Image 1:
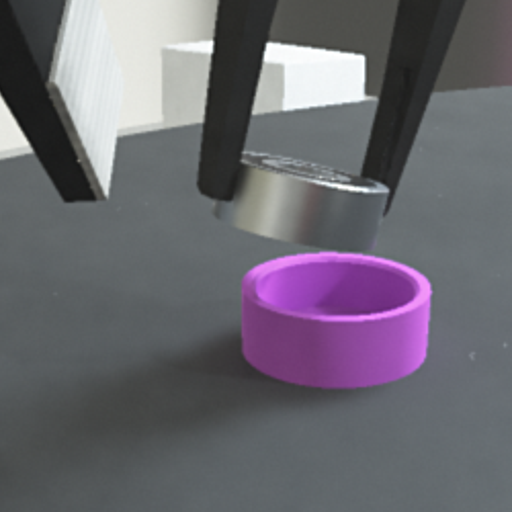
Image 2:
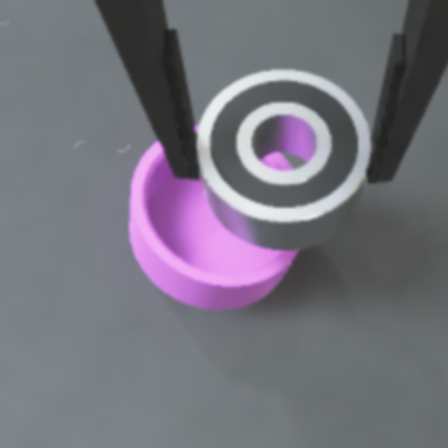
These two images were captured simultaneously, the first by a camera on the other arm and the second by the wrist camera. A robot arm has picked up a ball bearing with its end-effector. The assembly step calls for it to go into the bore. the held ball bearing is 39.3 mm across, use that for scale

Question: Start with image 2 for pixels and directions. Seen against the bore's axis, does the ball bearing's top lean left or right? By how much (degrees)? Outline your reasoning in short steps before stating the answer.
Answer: Lower end at (283, 178)
10 mm back along its center line: (283, 153)
If it were straight, that would be at (294, 154)
The difference has a component of 10.2 px left
At about 4.39 px/mm, that's 10.2 / 4.39 = 2.3 mm
Its top leans asin(2.3 / 10) = 13° that way, so its lower end points right
Final answer: Left, 13°
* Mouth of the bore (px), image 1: (336, 283)
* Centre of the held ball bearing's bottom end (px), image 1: (293, 227)
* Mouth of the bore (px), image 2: (223, 203)
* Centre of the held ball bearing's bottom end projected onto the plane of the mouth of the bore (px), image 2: (268, 212)
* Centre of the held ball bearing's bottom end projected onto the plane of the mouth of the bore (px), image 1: (292, 292)
